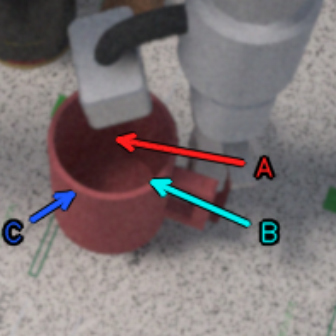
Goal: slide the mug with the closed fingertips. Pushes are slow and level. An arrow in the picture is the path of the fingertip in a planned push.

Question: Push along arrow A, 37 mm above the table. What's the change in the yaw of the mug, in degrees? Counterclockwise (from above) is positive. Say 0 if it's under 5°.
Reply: 36
